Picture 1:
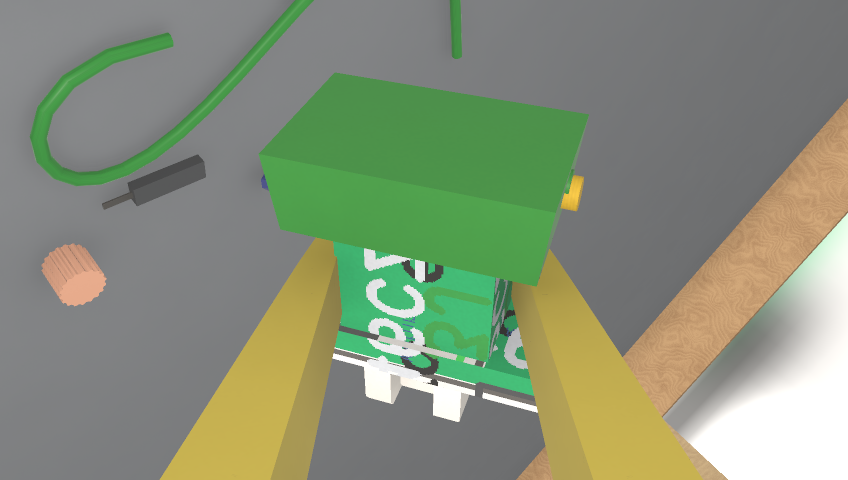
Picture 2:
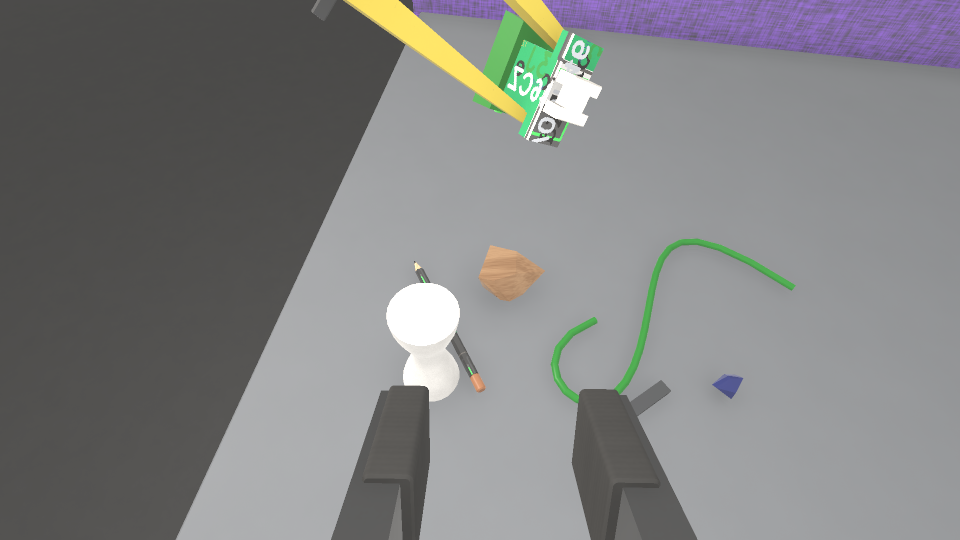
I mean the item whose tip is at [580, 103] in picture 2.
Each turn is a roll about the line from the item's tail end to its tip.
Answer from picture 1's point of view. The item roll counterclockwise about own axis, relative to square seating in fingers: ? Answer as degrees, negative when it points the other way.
-18
